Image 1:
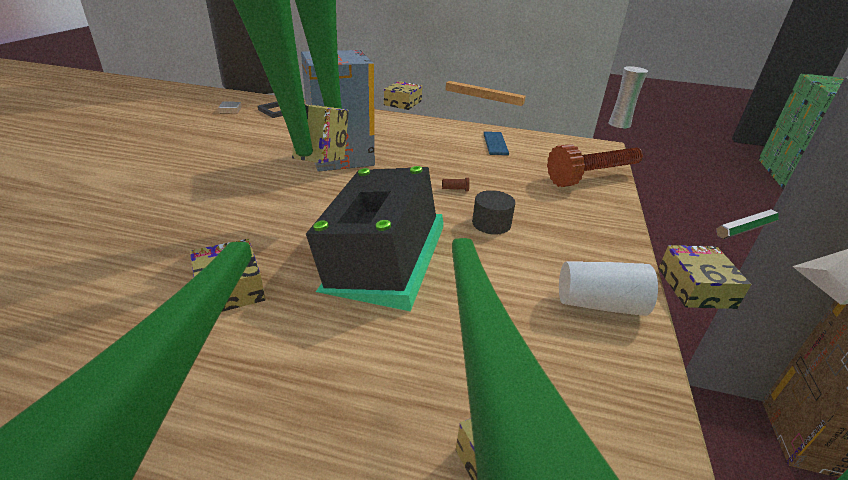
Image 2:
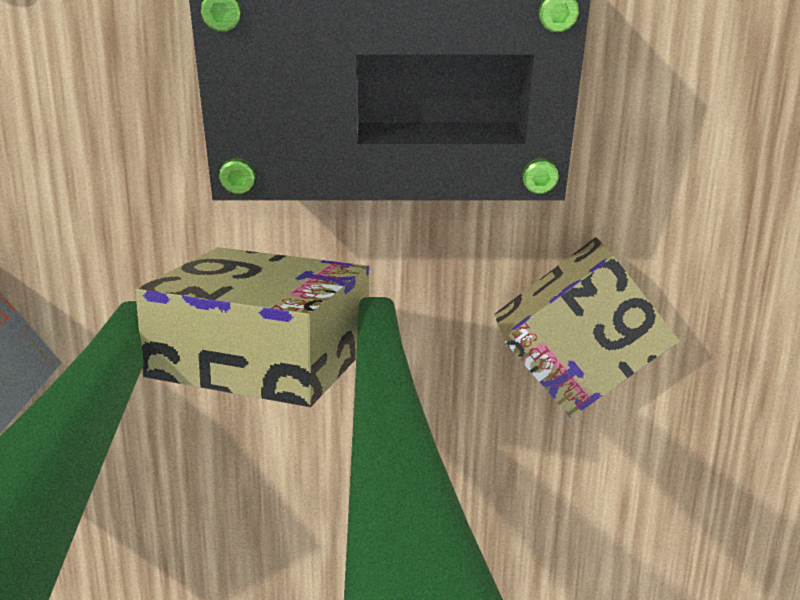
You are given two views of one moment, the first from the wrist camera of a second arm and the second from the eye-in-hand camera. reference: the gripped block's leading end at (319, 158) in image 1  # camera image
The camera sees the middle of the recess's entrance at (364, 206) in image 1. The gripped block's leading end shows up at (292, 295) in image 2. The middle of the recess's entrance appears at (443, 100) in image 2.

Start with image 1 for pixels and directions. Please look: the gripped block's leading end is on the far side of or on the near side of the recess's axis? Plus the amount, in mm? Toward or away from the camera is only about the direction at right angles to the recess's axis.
40 mm to the far side
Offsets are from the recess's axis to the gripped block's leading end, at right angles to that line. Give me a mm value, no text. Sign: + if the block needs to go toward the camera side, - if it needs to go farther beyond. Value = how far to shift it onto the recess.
40
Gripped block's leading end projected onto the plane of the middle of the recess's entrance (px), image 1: (326, 183)
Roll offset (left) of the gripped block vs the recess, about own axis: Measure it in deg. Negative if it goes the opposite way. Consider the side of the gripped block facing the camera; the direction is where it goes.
-1
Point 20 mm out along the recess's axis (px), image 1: (355, 168)
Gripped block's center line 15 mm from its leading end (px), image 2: (255, 322)
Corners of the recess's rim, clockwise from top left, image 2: (355, 54), (534, 54), (525, 143), (357, 143)
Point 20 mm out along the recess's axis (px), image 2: (451, 140)
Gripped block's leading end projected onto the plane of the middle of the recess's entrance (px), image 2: (298, 259)
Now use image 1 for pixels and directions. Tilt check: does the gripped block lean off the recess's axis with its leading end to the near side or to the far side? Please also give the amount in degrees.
12 degrees to the near side
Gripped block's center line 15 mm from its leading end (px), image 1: (321, 130)
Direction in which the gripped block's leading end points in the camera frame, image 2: [0.32, -0.31, 0.89]
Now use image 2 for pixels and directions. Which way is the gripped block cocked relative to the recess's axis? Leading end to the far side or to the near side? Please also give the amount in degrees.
12 degrees to the far side
